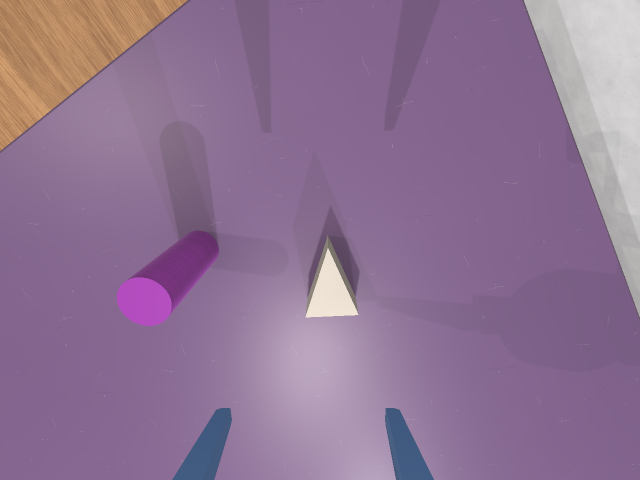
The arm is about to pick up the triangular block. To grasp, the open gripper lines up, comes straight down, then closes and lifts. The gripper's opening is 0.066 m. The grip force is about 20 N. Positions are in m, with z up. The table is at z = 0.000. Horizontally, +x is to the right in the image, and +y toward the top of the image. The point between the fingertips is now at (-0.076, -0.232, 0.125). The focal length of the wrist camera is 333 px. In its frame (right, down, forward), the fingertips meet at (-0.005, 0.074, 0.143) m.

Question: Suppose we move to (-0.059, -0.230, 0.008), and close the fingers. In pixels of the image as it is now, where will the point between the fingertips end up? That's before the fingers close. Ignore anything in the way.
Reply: (337, 286)

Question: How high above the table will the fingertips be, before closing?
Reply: 0.008 m

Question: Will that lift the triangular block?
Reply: Yes.

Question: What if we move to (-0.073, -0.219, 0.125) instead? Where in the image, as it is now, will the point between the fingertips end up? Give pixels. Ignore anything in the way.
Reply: (315, 391)

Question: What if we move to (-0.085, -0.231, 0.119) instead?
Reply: (288, 401)
